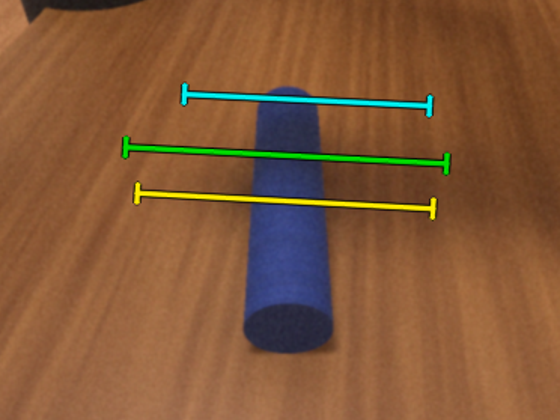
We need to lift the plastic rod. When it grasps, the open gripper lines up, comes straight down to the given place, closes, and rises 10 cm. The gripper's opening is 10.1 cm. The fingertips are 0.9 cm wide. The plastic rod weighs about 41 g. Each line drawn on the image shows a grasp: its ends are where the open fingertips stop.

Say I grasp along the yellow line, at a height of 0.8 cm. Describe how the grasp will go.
It's held firmly, and lifts cleanly.
